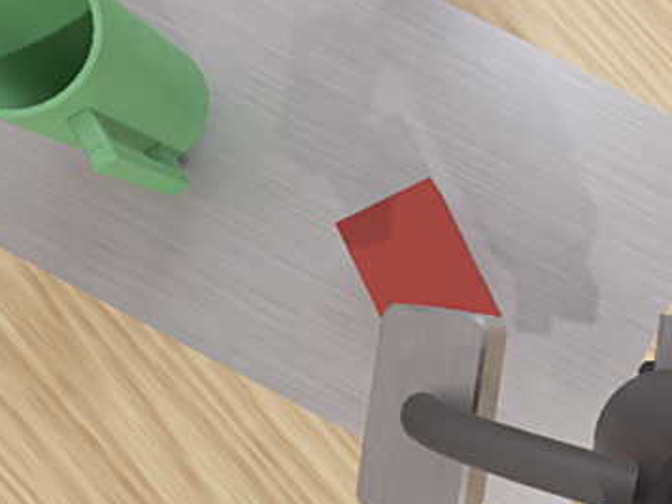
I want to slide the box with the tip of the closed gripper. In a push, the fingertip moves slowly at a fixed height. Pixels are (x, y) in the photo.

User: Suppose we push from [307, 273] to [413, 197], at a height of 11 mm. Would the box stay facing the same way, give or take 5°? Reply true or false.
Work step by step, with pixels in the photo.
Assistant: In the photo, it goes mostly right.
The center of mass is at [424, 272]. Projected to the push's height, it's at [428, 274].
The push's line passes above the center of mass.
Pushing right, above the center of mass, turns it clockwise.
Answer: false
